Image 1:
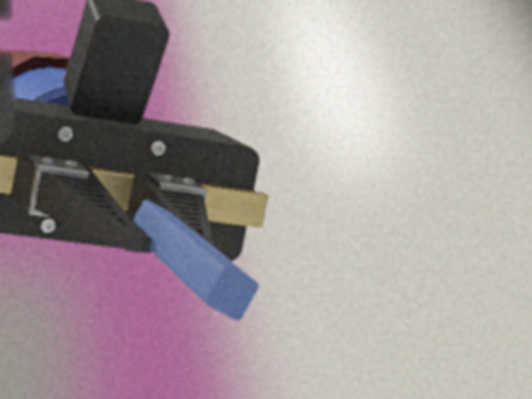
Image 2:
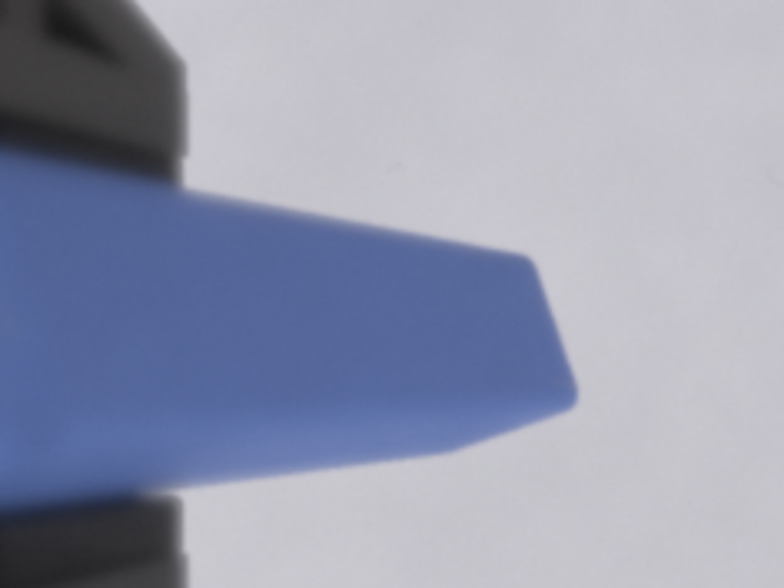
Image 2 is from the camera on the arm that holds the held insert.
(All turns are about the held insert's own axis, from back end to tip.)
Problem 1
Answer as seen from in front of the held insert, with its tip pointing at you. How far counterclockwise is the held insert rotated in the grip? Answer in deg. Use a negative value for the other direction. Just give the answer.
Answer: -19.5

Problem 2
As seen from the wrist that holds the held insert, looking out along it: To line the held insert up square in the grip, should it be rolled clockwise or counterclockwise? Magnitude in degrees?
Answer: 19.5 degrees clockwise

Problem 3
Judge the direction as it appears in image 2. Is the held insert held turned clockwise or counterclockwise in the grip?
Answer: counterclockwise
